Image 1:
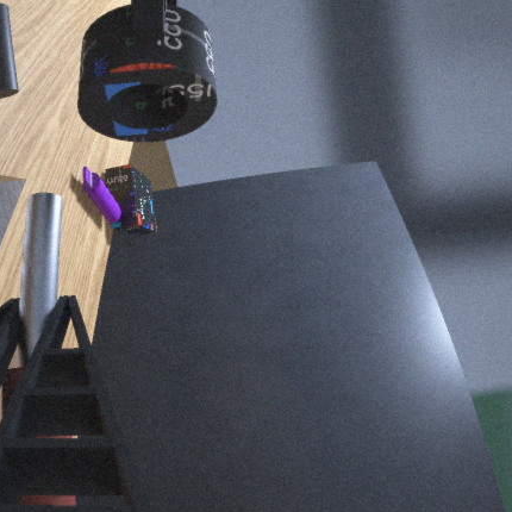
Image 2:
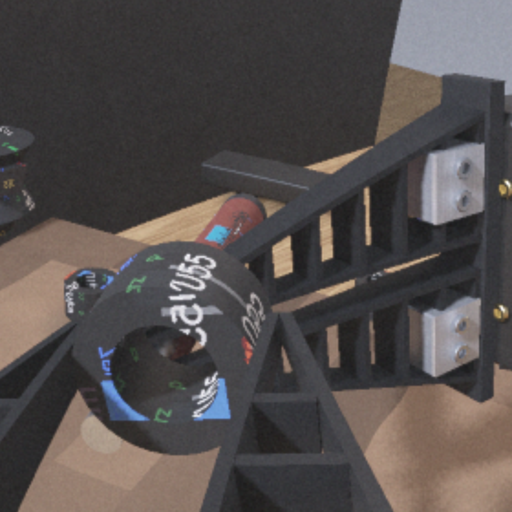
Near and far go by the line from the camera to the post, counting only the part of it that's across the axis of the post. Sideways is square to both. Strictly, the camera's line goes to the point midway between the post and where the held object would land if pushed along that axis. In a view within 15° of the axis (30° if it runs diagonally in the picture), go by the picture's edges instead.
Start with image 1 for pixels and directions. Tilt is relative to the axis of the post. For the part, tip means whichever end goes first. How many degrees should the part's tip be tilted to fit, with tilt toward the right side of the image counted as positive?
-2°
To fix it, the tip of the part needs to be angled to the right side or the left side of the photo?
It needs to be angled to the left side.
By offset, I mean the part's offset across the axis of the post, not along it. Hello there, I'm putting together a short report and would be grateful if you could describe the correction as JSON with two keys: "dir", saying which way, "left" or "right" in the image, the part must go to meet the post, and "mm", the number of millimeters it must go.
{"dir": "left", "mm": 19}
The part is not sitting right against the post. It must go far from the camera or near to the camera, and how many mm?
Far from the camera, by 26 mm.
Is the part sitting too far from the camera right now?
No
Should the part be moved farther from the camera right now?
Yes
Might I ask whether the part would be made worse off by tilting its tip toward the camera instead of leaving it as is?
No
